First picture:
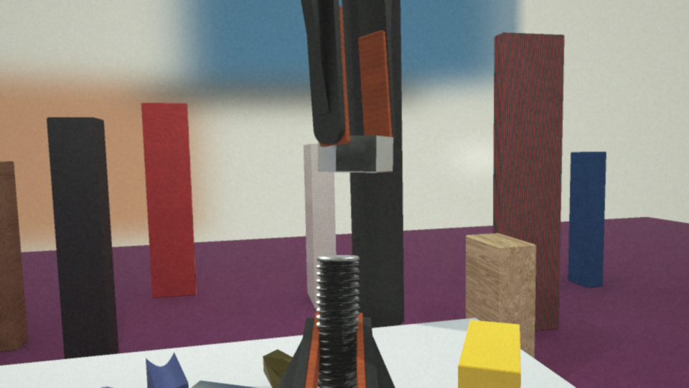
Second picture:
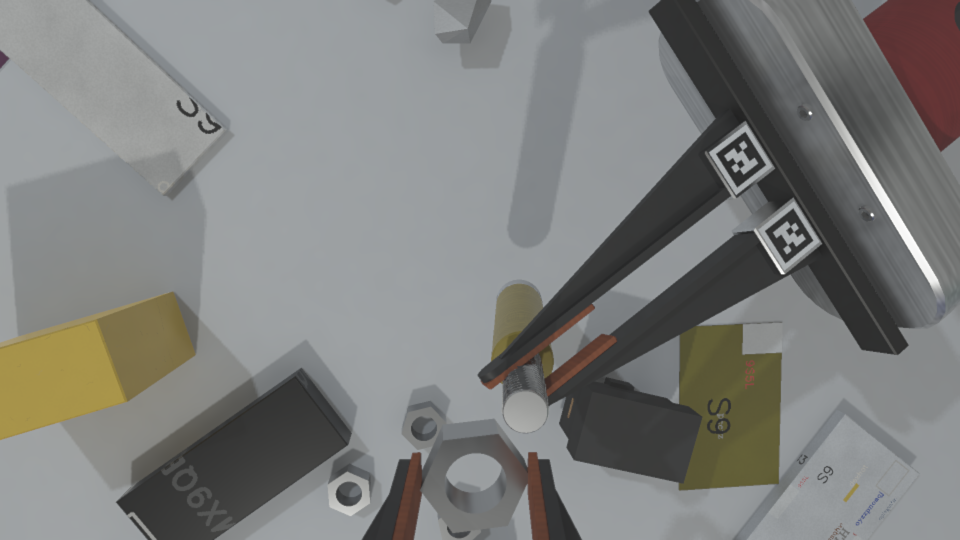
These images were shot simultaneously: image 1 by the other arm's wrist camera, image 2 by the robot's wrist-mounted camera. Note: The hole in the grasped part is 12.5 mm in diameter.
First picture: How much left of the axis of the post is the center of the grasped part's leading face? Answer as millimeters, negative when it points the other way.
-4.9
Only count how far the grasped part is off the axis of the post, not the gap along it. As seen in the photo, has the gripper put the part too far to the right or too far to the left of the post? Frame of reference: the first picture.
It has put it too far to the right.
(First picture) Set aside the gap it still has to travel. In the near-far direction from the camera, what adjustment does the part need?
Move it nearer the camera.
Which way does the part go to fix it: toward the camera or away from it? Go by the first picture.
Toward the camera, 10.9 mm.
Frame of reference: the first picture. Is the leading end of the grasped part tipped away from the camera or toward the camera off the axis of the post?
Away
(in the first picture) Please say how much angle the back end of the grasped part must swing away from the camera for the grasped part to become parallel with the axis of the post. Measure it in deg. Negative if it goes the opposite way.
7.7
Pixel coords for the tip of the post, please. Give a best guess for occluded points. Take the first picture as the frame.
(338, 256)
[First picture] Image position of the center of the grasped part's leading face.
(355, 171)
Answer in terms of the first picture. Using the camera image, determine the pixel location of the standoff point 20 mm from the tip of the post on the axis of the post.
(338, 182)
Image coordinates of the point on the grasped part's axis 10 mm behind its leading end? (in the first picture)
(355, 137)
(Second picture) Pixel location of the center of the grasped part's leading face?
(473, 464)
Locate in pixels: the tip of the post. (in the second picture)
(525, 412)
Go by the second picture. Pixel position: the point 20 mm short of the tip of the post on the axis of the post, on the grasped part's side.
(527, 446)
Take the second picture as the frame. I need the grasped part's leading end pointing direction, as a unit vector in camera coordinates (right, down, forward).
[-0.07, -0.09, 0.99]
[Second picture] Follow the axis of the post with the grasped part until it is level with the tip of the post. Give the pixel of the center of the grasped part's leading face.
(478, 420)
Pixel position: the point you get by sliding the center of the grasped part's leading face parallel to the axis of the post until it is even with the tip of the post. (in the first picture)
(355, 253)
